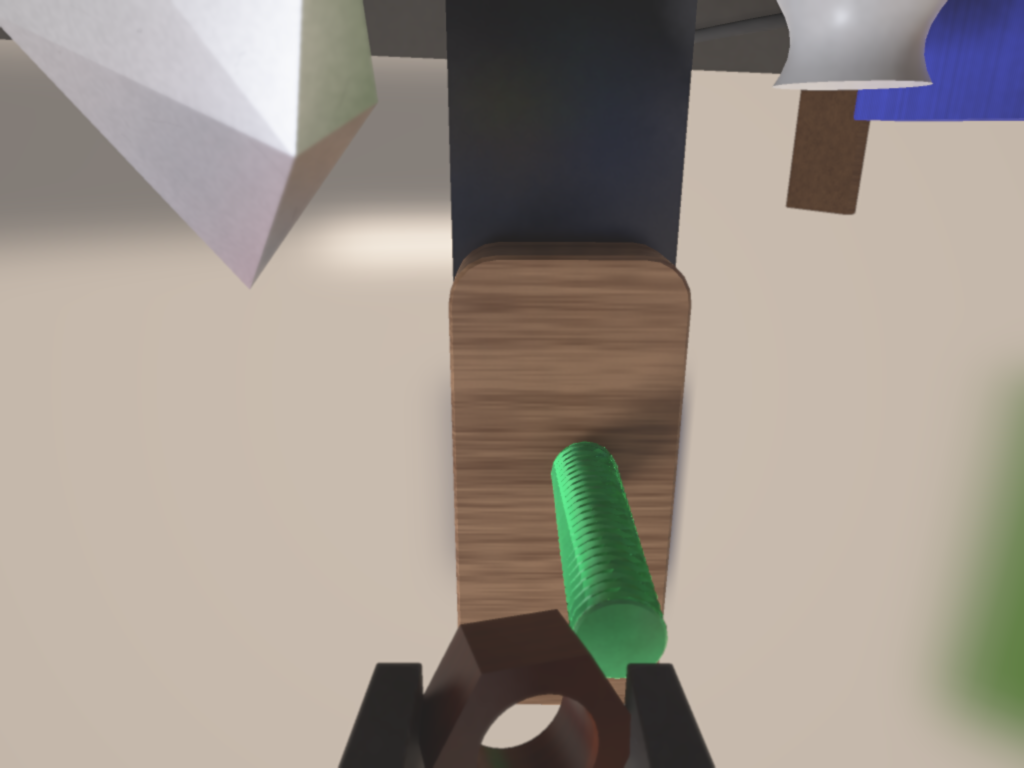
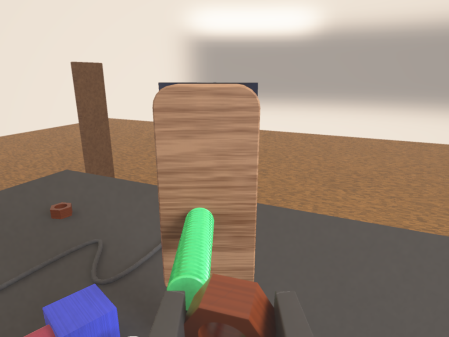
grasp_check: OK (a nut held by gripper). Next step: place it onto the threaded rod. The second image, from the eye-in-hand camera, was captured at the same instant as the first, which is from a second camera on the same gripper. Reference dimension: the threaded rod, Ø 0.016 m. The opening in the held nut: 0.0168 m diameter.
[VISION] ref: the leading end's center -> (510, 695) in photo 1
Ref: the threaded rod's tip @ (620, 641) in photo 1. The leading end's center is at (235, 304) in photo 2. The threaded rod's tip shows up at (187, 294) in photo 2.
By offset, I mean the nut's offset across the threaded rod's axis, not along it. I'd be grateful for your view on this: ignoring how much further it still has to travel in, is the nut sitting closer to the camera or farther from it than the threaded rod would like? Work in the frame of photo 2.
closer

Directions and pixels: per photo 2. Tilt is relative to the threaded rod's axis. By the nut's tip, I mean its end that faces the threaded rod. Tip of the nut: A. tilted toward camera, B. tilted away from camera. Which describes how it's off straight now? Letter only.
A

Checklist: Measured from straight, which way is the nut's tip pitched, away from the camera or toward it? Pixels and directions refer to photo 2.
The tip is pitched 12° toward the camera.

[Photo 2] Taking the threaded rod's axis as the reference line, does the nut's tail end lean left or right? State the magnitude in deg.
15° left

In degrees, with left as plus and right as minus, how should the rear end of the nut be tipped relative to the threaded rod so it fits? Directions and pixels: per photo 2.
-15°
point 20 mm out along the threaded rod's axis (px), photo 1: (641, 744)
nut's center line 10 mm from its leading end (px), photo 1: (531, 737)
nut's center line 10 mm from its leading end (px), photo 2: (227, 330)
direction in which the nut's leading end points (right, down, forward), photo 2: [0.28, -0.46, 0.85]
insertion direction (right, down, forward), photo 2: [0.00, -0.30, 0.96]
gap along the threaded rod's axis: 8.4 mm
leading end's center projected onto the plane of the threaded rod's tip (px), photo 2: (234, 287)
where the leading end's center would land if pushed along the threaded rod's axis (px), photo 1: (511, 656)

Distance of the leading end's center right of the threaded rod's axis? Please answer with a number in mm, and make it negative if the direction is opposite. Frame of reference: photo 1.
-17.6
